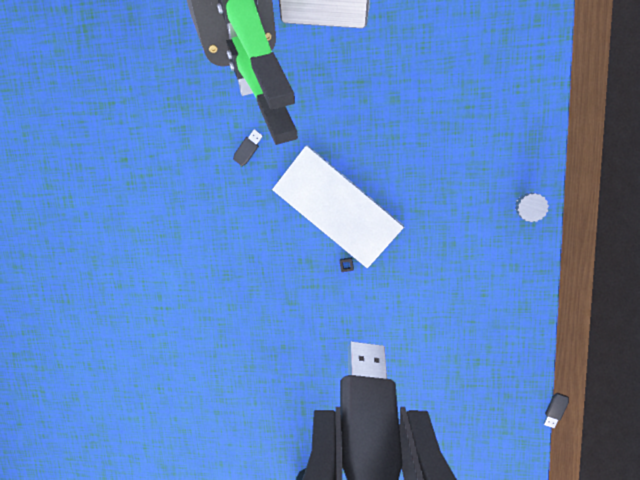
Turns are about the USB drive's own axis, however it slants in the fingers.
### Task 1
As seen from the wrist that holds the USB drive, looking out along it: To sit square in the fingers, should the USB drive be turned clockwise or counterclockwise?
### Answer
Counterclockwise

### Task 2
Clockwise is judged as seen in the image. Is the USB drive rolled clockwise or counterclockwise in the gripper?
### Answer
Clockwise

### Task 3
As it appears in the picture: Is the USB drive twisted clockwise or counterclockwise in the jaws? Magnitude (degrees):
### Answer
Clockwise, 15 degrees

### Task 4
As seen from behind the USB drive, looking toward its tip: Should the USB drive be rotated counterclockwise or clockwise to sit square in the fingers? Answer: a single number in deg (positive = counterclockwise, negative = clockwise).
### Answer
15
